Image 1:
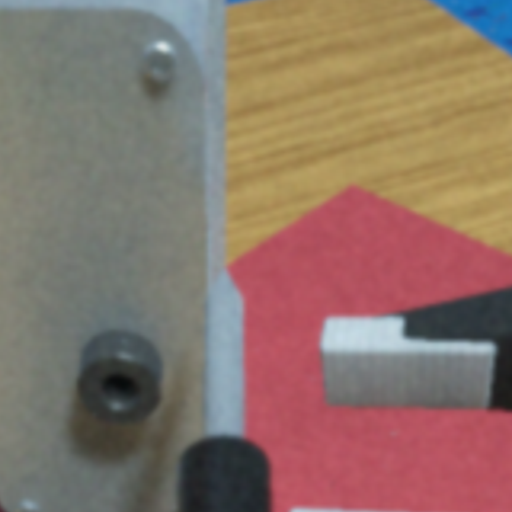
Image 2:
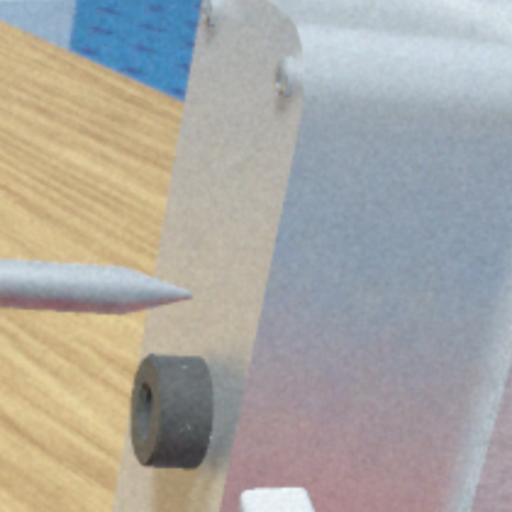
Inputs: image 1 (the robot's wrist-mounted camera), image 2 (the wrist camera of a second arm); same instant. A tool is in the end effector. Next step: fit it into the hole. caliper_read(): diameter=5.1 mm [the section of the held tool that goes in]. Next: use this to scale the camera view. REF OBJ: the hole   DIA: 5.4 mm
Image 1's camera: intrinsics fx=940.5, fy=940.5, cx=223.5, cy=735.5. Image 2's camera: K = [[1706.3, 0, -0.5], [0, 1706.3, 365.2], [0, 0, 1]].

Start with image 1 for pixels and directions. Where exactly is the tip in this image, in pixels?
(223, 271)
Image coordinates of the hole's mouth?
(119, 392)
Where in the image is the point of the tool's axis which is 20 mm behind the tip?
(223, 362)
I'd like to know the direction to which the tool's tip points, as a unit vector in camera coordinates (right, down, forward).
[0.00, -0.85, 0.53]
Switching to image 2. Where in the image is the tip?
(191, 295)
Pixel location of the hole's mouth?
(144, 410)
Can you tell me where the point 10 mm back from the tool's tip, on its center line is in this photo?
(99, 289)
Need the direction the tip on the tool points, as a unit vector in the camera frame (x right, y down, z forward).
[0.98, 0.05, 0.19]
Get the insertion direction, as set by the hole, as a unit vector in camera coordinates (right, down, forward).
[0.98, 0.05, 0.19]
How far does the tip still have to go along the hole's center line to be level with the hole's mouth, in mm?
3 mm
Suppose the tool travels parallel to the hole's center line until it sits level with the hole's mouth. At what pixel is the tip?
(214, 296)
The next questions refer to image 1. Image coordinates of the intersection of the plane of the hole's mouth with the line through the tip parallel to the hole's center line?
(223, 260)
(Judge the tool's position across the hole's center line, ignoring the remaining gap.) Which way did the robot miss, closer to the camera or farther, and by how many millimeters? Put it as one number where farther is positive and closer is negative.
-23 mm
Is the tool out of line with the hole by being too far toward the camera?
Yes
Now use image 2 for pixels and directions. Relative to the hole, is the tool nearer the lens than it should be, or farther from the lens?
Nearer
